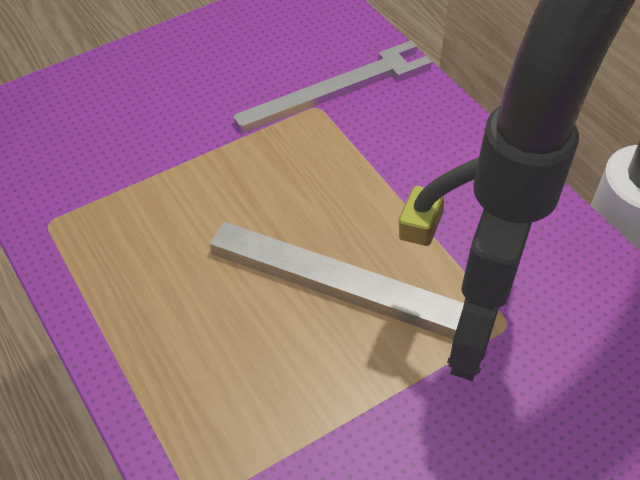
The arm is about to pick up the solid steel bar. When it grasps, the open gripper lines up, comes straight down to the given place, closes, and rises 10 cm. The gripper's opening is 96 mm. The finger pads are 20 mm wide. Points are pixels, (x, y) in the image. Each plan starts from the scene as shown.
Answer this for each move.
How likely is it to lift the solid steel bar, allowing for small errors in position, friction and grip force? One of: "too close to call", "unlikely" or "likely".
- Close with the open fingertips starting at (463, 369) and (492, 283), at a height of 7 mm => unlikely
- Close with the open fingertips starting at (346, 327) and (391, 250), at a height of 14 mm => too close to call
